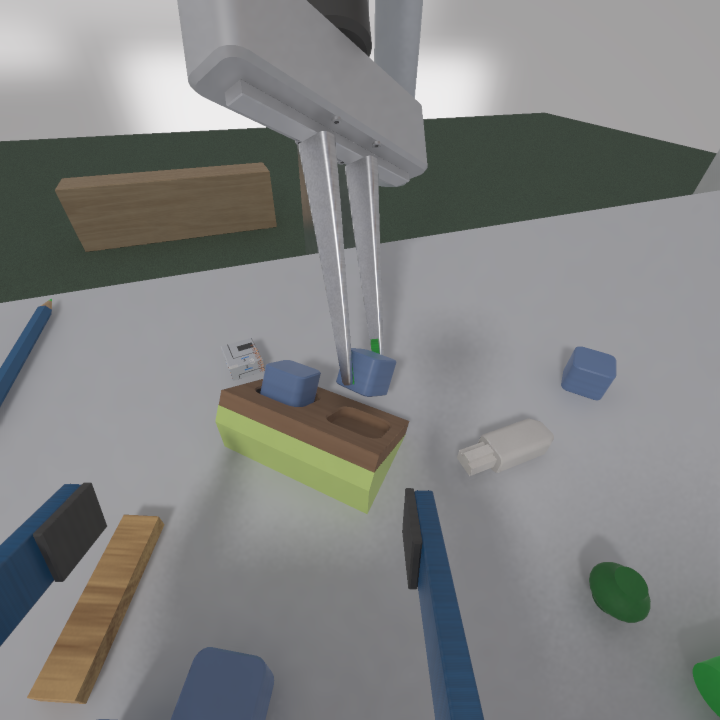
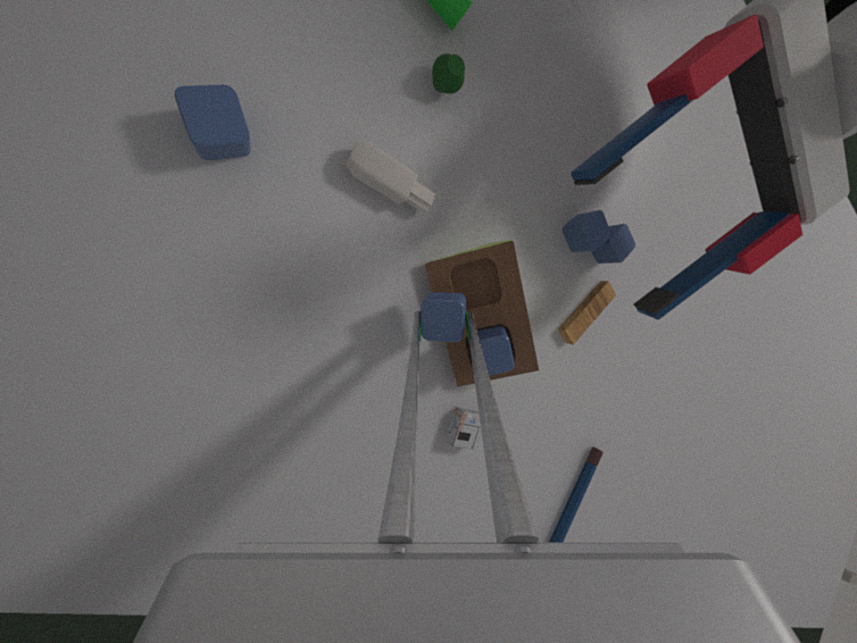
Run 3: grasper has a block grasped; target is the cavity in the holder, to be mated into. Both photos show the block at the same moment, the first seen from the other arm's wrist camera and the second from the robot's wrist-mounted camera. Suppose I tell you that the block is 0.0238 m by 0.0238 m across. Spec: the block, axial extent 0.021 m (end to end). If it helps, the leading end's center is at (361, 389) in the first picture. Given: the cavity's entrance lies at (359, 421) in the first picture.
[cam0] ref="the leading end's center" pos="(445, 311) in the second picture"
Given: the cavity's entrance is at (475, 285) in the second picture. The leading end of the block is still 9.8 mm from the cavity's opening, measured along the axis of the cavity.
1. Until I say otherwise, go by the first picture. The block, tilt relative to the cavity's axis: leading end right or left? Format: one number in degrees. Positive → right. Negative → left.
-1
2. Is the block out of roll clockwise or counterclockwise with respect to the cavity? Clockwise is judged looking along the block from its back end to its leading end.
Clockwise
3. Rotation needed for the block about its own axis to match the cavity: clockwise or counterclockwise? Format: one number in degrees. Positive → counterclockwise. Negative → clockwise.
15
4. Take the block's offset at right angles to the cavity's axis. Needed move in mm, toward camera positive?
22.9 mm
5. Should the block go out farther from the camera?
No
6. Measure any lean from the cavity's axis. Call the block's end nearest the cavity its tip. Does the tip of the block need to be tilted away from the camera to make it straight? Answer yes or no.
yes
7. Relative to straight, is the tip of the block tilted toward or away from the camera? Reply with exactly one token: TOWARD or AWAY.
TOWARD
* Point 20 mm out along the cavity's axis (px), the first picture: (369, 384)
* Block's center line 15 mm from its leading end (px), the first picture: (368, 363)
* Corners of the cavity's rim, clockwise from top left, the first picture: (322, 418), (345, 405), (393, 423), (376, 440)
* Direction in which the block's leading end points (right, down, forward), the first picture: [-0.27, 0.95, 0.15]
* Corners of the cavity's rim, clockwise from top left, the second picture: (447, 268), (493, 256), (503, 301), (458, 312)
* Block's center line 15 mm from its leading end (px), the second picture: (443, 318)
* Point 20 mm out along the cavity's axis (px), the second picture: (477, 291)
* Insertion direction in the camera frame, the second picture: [0.09, -0.27, 0.96]
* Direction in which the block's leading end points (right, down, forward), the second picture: [0.16, -0.28, 0.95]
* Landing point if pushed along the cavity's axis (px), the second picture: (446, 308)
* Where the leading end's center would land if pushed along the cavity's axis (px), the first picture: (357, 405)
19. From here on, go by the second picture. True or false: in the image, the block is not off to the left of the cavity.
False
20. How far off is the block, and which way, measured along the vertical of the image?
14.9 mm toward the bottom
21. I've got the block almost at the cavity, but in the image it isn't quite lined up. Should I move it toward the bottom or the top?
top
